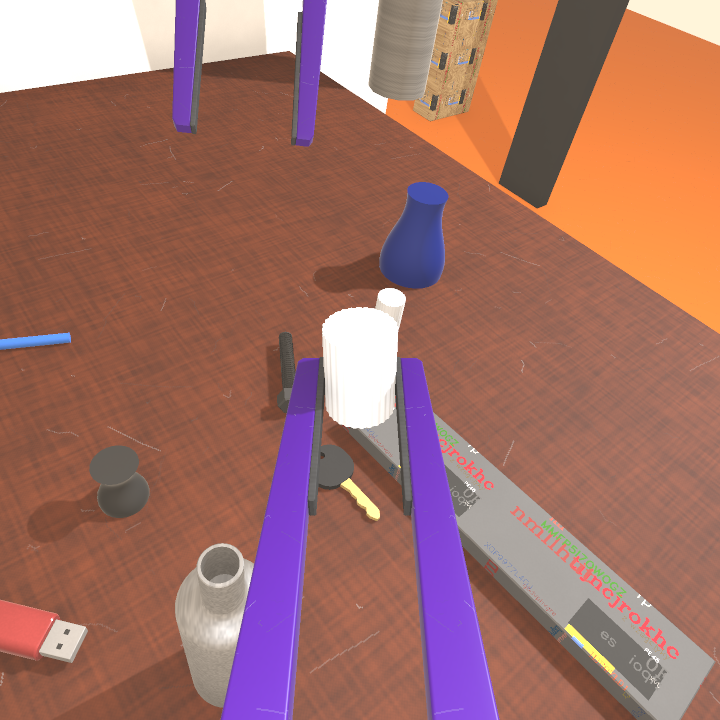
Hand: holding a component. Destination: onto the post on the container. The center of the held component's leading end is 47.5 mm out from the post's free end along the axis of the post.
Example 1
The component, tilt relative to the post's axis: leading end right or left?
Right

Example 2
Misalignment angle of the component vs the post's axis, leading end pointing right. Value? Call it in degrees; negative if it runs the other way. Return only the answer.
7

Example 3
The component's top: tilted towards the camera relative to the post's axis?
No

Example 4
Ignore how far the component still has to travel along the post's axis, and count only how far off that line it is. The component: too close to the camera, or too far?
Too far
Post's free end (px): [220, 564]
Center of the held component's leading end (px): [360, 404]
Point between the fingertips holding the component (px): [360, 364]
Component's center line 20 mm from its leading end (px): [360, 339]
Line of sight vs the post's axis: 25 degrees
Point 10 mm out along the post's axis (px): [218, 548]
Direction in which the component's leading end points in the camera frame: [0.00, 0.78, 0.62]
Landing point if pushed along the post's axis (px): [340, 501]
